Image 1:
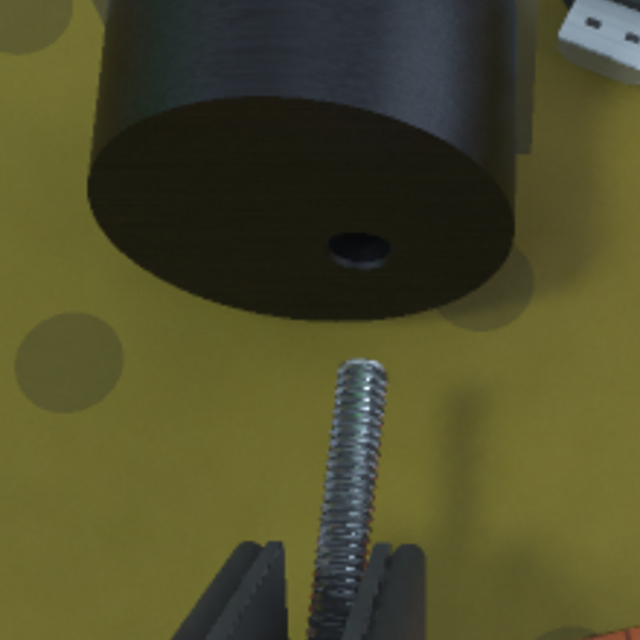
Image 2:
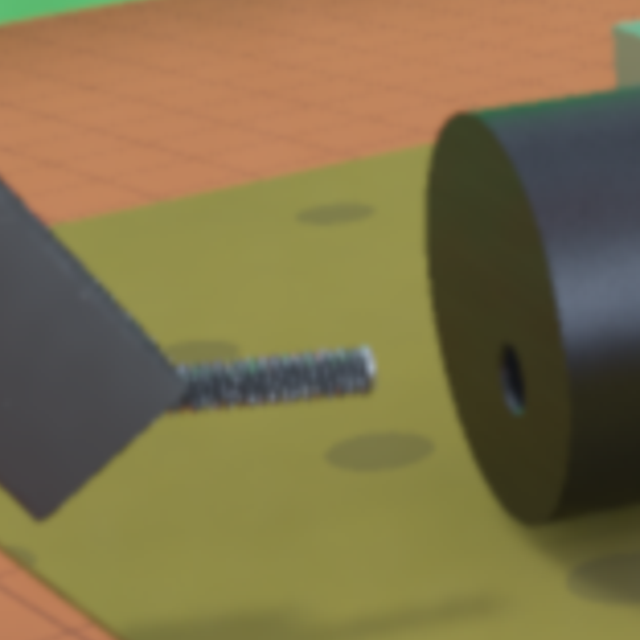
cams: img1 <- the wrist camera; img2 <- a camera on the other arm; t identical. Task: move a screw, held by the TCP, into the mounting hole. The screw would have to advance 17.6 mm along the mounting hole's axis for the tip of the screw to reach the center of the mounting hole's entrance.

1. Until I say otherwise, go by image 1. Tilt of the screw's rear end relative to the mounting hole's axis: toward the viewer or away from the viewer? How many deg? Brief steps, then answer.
If it were straight, the screw would be seen about 66° from end-on
It's seen about 63° from end-on
Its rear end leans 66 - 63 = 3° toward the viewer, so its leading end points away from the viewer
Answer: 3 degrees toward
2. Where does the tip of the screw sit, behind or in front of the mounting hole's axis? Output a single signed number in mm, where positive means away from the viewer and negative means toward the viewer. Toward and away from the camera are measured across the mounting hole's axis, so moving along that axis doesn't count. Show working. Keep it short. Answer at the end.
Image 1: leading end at [363, 369], mounting hole at [359, 251]
Image 2: leading end at [369, 370], mounting hole at [512, 377]
Let g be the gap along the axis, d the offset away from image 1's camera, and s the offset to the right in image 1
s ≈ 1.2 mm
In image 1 it looks 13.1 mm out along the axis: 0.87 g + 0.49 d = 13.1
In image 2 it looks -3.7 mm across the axis (down is positive): 0.89 d + 0.46 s = -3.7
Solving: g = 17.7 mm, d = -4.8 mm
Answer: -4.8
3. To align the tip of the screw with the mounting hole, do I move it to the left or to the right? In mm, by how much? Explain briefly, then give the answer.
Leading end at [363, 369], mounting hole at [359, 251]
Gap along the axis ≈ 17.6 mm
Pushed straight in, it lands at [370, 231]
Its miss has a component of 10.1 px to the right
Scale that way ≈ 8.39 px/mm
Offset = 10.1 / 8.39 = 1.2 mm
Answer: 1.2 mm left
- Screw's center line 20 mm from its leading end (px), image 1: [344, 533]
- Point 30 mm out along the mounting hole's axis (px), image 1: [347, 485]
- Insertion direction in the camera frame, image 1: [0.02, -0.97, 0.24]
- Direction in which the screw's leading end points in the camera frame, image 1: [0.07, -0.95, 0.31]
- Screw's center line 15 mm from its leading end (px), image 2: [238, 383]
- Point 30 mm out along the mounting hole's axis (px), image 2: [265, 424]
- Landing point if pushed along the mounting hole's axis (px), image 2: [514, 343]
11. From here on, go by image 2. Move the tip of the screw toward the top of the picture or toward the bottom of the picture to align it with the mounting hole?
Down
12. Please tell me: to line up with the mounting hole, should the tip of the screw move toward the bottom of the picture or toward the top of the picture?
Down
